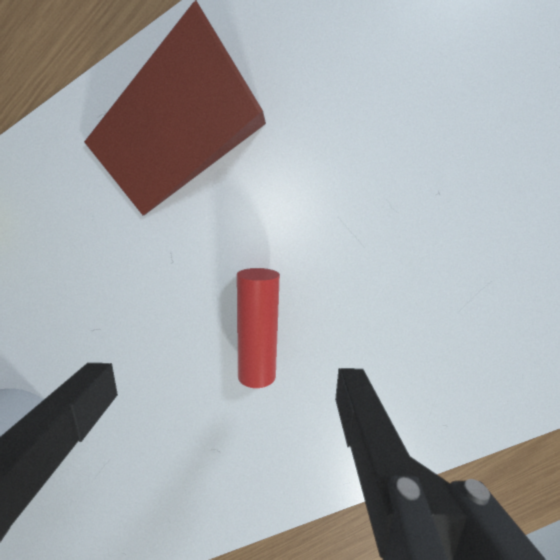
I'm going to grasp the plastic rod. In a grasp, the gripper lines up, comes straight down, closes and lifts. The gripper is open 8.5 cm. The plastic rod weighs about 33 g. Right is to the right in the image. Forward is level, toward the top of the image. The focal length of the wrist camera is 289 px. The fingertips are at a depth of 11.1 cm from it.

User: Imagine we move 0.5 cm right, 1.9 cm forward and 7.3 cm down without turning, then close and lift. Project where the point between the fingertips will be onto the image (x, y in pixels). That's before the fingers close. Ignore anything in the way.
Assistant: [255, 276]

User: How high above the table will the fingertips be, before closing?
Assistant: 1.1 cm

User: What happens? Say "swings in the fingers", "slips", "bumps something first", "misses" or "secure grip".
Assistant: secure grip
